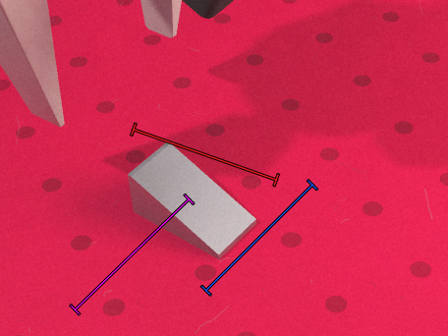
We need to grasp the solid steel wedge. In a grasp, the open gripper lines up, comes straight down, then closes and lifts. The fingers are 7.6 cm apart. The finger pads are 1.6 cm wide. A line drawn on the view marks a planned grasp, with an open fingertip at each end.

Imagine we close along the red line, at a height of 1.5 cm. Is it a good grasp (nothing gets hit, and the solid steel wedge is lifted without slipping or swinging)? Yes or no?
No
